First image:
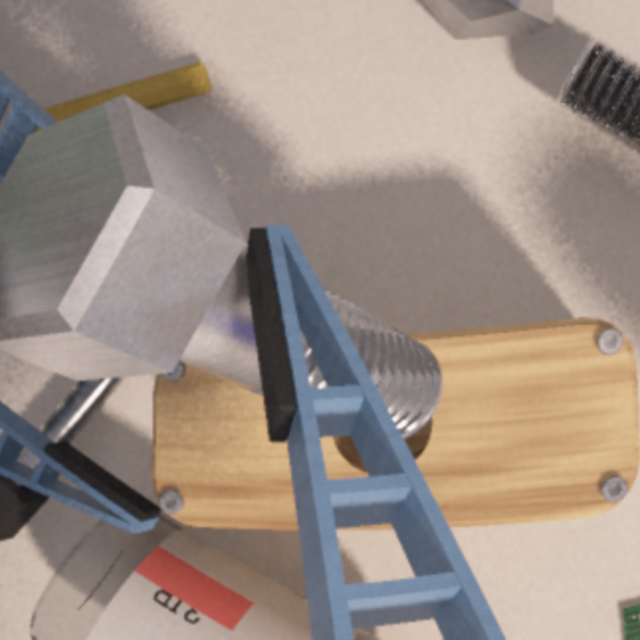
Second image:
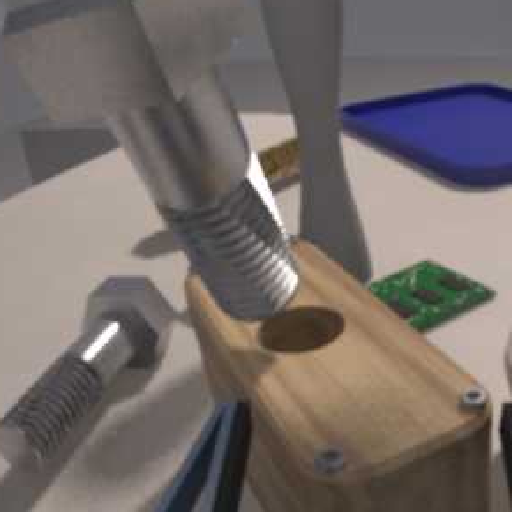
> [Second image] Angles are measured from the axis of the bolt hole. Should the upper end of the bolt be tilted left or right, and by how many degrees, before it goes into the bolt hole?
Right, 8.7 degrees

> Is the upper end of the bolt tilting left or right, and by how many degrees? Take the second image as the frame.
Left, 8.7 degrees

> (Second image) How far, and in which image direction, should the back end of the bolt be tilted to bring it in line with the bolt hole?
8.7° to the right

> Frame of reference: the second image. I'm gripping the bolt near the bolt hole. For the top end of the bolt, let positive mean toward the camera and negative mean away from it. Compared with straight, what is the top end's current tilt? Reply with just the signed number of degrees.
28.5

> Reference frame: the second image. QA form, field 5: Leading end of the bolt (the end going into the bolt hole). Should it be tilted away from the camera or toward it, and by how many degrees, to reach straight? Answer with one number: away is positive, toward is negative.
-28.5°

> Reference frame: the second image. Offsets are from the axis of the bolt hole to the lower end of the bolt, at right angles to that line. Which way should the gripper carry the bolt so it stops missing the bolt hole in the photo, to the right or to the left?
It should carry it to the right.

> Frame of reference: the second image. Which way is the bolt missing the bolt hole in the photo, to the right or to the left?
It's missing it to the left.

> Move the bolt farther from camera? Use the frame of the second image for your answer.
No

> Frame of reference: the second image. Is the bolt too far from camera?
Yes
